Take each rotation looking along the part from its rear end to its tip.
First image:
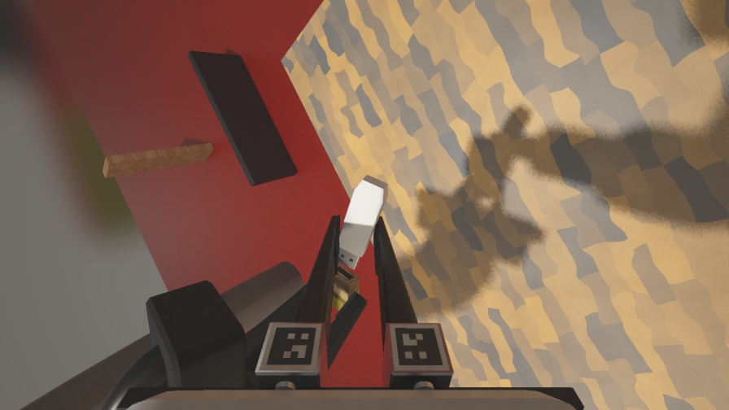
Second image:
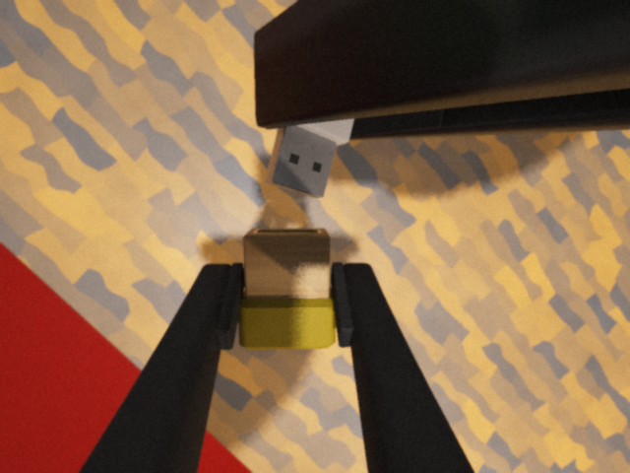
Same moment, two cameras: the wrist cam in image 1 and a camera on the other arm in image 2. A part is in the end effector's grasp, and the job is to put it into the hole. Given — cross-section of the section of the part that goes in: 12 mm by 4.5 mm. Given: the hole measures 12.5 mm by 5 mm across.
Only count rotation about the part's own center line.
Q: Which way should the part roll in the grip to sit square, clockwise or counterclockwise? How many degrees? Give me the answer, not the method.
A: 21 deg counterclockwise
